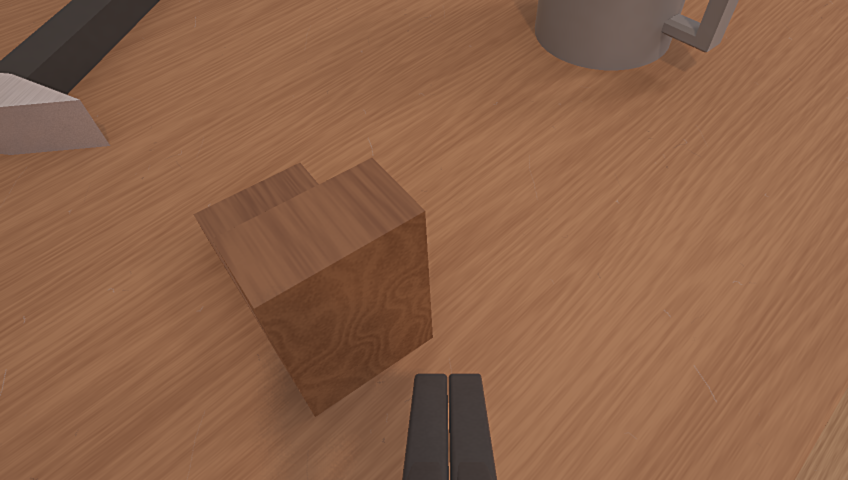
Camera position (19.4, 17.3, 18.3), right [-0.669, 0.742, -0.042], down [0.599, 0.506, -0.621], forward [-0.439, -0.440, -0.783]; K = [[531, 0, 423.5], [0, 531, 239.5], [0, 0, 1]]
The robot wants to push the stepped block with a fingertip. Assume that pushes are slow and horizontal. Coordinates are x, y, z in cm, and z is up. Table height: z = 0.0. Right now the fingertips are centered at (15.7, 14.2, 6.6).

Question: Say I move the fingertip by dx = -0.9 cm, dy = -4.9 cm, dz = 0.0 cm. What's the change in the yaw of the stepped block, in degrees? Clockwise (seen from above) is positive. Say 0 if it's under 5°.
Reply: 0

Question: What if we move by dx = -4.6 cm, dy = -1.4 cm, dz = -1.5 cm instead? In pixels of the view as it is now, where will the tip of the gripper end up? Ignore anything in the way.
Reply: (511, 270)

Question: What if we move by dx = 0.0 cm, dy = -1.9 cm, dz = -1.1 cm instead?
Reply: (392, 363)
